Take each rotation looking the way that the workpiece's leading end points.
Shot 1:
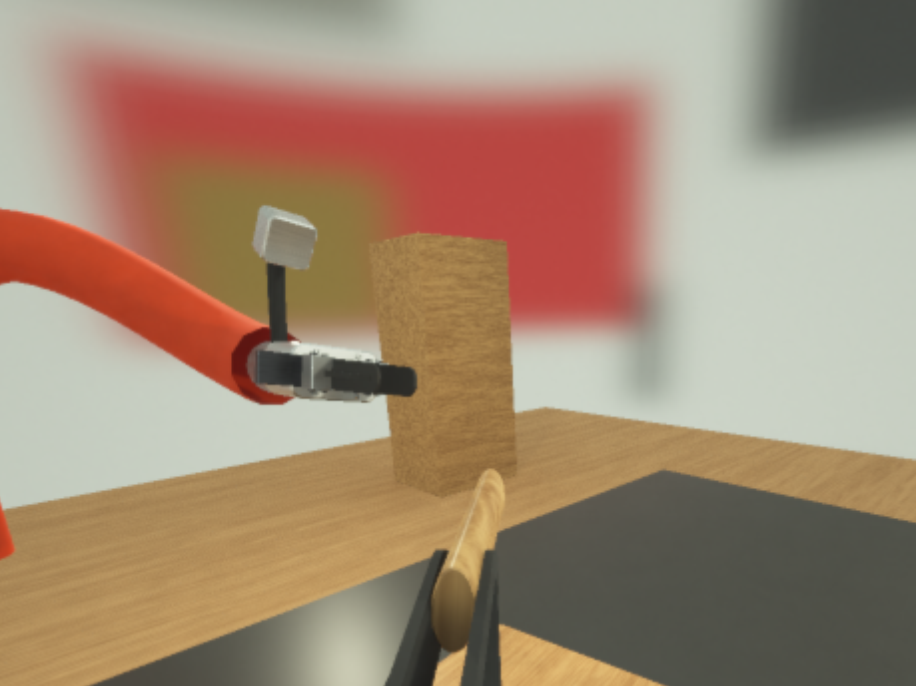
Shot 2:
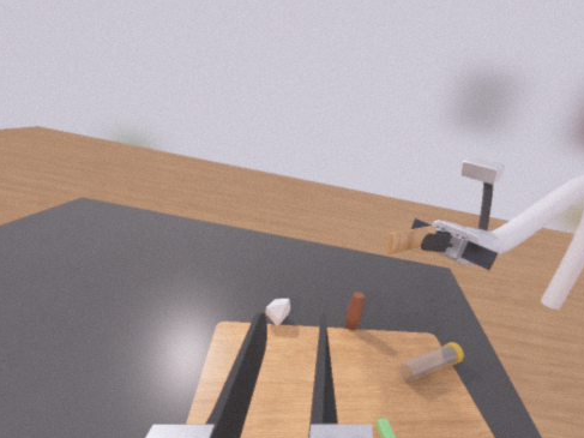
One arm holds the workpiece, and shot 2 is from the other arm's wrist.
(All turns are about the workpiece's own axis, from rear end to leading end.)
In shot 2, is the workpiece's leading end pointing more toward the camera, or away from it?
toward
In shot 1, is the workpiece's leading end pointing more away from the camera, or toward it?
away
